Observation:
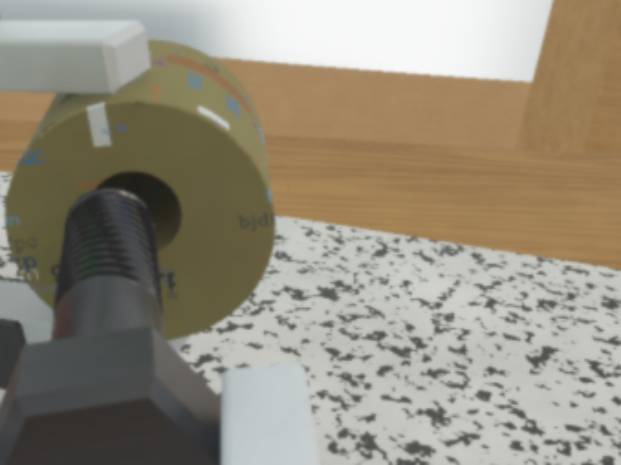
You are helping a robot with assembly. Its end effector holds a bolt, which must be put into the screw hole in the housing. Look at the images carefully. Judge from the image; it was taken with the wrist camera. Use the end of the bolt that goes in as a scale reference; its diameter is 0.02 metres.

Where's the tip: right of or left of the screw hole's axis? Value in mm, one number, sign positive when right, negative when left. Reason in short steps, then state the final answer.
Tip at (110, 227), screw hole at (135, 214)
Gap along the axis ≈ 3.4 mm
Pushed straight in, it lands at (112, 221)
Its miss has a component of 21.2 px left
Scale that way ≈ 4.54 px/mm
Offset = 21.2 / 4.54 = 4.7 mm
So: -4.7
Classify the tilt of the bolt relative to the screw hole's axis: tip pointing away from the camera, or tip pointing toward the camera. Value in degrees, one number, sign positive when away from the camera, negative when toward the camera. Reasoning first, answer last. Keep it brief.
If it were straight, the bolt would be seen about 27° from end-on
It's seen about 25° from end-on
Its rear end leans 27 - 25 = 2° toward the camera, so its tip points away from the camera
So: 2
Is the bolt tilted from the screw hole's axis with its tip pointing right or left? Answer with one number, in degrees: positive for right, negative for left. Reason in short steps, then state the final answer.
Tip at (110, 227)
50 mm back along its center line: (108, 351)
If it were straight, that would be at (78, 355)
The difference has a component of 28.3 px right
At about 5.98 px/mm, that's 28.3 / 5.98 = 4.7 mm
Its rear end leans asin(4.7 / 50) = 5° that way, so its tip points left
So: -5
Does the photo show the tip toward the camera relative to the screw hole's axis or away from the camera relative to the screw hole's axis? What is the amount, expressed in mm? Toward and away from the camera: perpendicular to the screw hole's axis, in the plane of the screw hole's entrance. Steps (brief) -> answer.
Tip at (110, 227), screw hole at (135, 214)
Gap along the axis ≈ 3.4 mm
Pushed straight in, it lands at (112, 221)
Its miss has a component of 11.5 px away from the camera
Scale that way ≈ 4.02 px/mm
Offset = 11.5 / 4.02 = 2.9 mm
So: away, 2.9 mm
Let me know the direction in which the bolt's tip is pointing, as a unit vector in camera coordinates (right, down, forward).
[-0.16, -0.47, 0.87]
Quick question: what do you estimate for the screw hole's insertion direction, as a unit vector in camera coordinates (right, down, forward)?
[-0.06, -0.48, 0.87]
